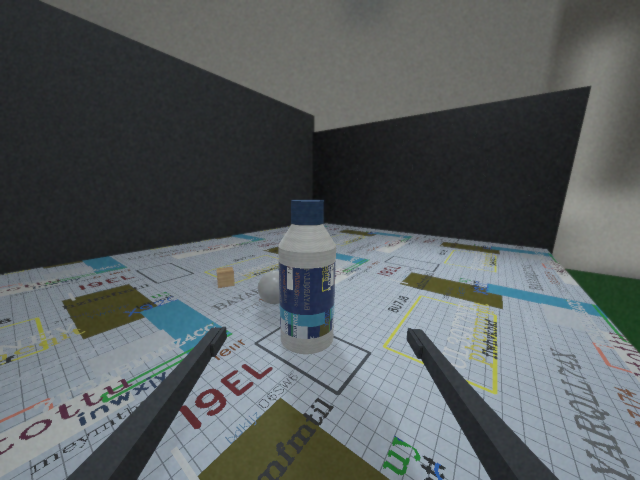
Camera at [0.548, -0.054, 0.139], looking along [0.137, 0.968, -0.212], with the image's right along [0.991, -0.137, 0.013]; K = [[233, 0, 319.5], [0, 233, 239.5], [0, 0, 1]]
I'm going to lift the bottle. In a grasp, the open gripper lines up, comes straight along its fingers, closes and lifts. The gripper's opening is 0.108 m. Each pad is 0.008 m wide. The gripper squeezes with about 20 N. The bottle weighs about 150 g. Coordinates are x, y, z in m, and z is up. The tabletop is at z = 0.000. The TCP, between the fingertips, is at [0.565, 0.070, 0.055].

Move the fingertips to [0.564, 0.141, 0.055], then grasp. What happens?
It's held firmly, and lifts cleanly.

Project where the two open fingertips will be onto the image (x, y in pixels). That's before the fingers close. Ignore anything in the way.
[245, 285] and [366, 286]

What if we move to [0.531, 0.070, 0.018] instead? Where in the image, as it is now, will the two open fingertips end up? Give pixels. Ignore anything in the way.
[173, 390] and [349, 391]

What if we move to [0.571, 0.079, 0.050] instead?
[241, 331] and [408, 332]

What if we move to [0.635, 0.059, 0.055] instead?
[345, 335] and [526, 336]
